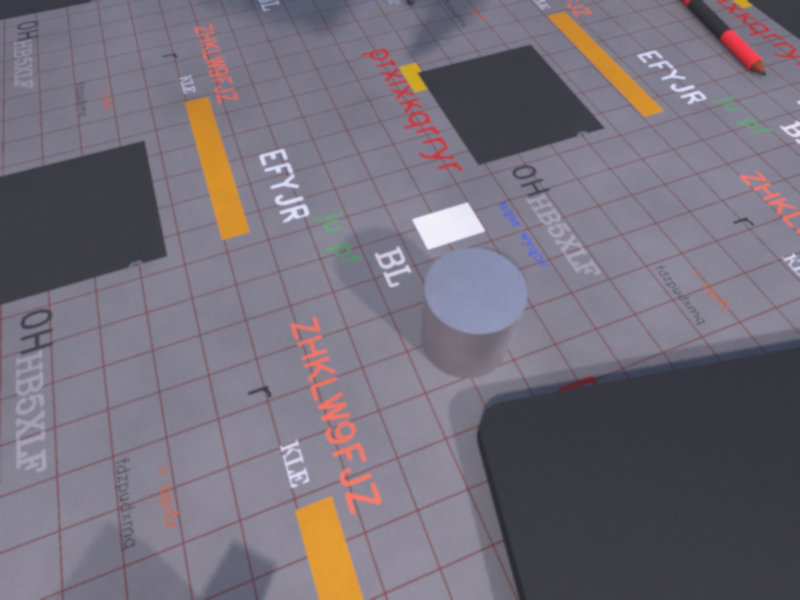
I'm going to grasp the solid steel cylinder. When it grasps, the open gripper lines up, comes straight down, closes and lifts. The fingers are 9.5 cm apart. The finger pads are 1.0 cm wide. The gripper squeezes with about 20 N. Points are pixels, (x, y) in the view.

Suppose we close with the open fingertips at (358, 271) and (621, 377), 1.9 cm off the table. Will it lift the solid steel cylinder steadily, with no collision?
Yes.
